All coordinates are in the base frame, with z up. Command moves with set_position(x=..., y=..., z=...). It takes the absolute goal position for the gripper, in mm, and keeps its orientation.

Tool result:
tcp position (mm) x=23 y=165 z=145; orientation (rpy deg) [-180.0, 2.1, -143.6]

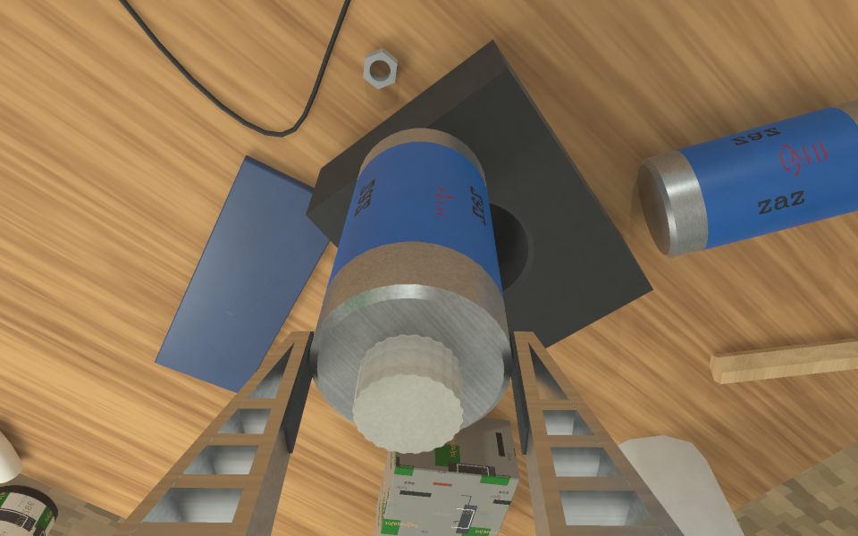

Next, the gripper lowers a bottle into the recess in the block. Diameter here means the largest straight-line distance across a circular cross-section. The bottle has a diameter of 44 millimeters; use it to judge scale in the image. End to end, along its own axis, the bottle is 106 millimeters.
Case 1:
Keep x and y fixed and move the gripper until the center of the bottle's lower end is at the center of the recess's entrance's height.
set_position(x=23, y=165, z=129)
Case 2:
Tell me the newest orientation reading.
[-180.0, 2.1, -143.6]
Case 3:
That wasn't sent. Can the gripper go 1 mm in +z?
set_position(x=23, y=165, z=146)
